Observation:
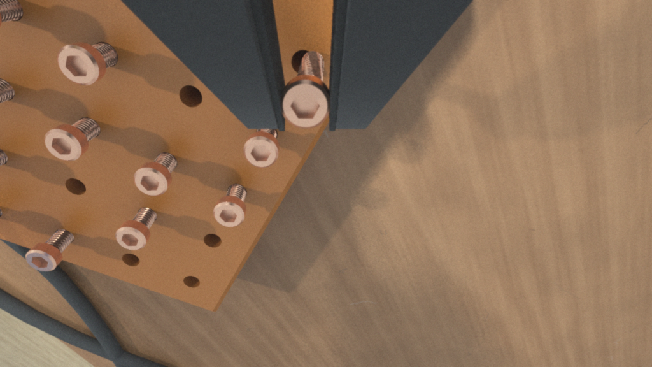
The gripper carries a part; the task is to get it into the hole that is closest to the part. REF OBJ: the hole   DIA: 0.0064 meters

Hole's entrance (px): [303, 62]
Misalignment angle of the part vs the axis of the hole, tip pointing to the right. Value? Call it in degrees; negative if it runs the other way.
1
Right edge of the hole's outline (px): [314, 62]
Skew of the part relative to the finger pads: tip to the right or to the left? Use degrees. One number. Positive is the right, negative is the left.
2
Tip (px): [312, 62]
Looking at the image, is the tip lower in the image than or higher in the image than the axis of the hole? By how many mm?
Higher, 0.3 mm
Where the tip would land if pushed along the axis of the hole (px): [312, 61]
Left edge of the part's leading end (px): [301, 62]
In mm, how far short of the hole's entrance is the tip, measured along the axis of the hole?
Hard to tell from nearly end-on: roughly 0 to 7 mm. A side view would help.
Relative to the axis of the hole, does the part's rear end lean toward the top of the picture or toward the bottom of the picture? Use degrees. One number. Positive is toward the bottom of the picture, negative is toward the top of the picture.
0
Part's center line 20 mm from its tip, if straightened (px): [311, 83]
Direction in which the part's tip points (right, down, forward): [0.03, -0.53, 0.85]
